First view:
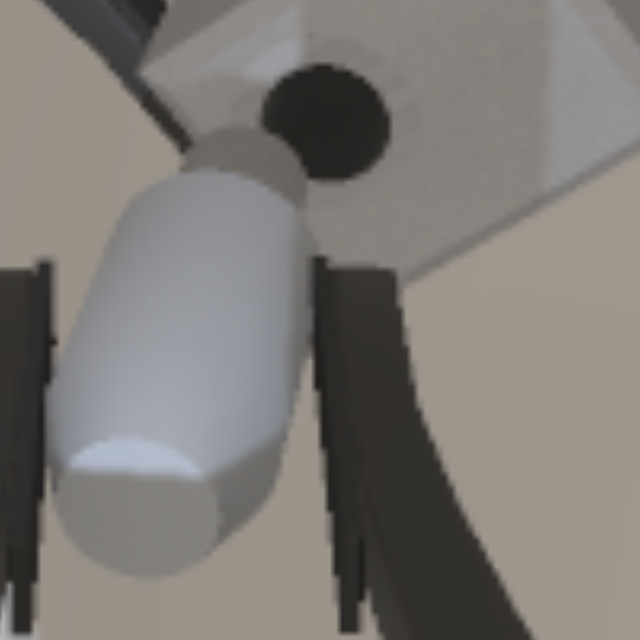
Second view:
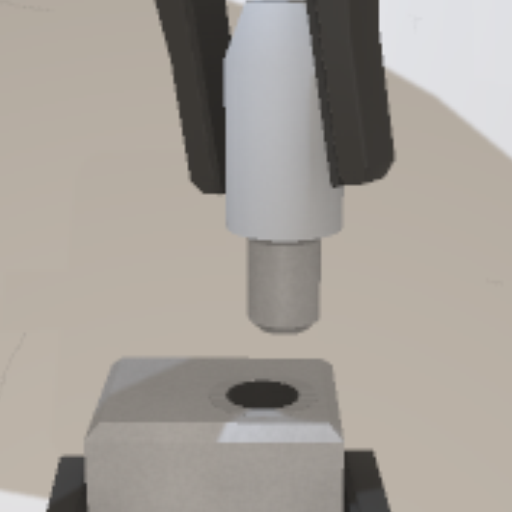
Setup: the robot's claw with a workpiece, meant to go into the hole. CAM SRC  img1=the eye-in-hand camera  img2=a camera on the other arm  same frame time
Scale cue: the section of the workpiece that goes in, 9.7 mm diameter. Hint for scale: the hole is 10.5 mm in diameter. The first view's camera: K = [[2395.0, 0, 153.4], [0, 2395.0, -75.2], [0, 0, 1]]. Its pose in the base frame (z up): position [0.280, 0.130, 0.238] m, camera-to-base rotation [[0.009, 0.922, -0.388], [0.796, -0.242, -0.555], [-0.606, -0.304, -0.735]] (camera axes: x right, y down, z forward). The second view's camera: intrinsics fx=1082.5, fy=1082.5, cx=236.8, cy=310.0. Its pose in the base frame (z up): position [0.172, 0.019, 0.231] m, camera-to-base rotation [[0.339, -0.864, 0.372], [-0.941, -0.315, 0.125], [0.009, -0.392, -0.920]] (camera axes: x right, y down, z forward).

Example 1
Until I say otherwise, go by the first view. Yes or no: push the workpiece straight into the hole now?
No. Move the workpiece 4.8 mm to the right. Then guide it straight in.
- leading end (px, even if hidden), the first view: (246, 174)
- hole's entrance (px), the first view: (325, 123)
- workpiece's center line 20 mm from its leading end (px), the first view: (201, 311)
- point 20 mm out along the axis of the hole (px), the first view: (291, 248)
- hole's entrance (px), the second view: (262, 394)
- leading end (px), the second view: (283, 326)
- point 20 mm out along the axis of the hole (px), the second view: (262, 260)
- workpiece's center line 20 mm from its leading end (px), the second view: (284, 181)
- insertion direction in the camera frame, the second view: [0.01, 0.95, 0.32]
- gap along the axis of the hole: 11.8 mm
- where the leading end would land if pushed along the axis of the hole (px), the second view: (283, 405)
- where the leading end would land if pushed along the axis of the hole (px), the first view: (268, 105)
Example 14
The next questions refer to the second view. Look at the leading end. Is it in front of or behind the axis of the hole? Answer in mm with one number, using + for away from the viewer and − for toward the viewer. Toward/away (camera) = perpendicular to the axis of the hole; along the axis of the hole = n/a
-3.8
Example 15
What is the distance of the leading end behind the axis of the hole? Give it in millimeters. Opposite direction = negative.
-3.8
